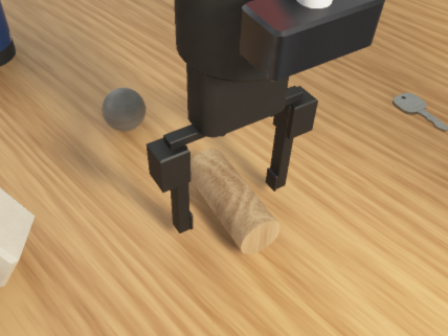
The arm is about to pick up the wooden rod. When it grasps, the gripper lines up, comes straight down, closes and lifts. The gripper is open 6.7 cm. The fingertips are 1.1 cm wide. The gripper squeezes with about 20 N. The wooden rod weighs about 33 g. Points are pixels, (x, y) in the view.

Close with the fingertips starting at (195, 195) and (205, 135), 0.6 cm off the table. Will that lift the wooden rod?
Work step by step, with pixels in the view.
Way in: a finger hits the wooden rod at (202, 180).
Answer: No
